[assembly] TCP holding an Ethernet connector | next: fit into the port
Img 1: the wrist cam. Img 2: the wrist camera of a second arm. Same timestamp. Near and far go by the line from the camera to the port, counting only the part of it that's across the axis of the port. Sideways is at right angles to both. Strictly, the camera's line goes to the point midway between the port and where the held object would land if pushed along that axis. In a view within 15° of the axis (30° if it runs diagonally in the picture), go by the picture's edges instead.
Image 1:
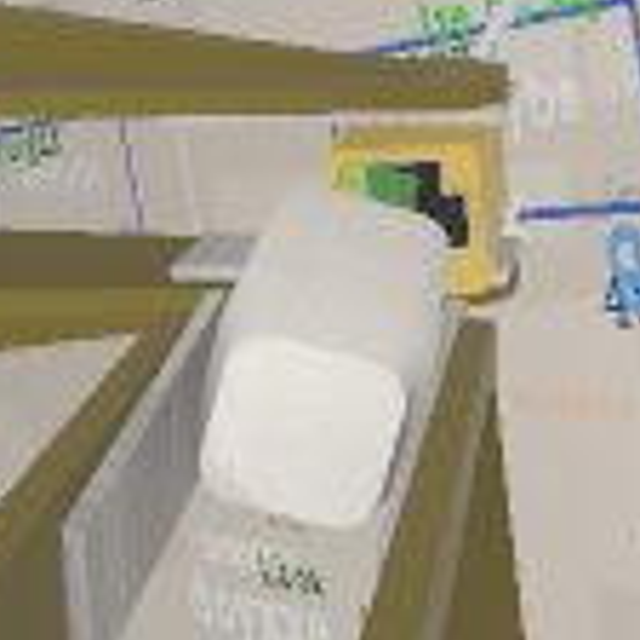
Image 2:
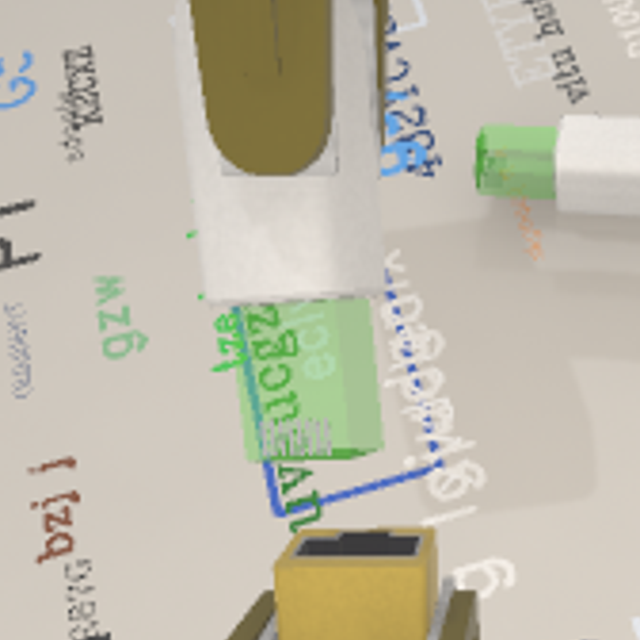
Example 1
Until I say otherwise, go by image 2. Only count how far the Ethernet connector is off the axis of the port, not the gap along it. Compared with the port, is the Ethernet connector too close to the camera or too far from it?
Too close
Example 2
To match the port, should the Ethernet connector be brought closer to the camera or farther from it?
Farther
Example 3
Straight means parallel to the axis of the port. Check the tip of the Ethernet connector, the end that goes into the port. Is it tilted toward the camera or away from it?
Toward the camera
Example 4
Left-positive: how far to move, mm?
-3.7 mm
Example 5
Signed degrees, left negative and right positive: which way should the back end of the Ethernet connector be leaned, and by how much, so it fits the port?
+3°
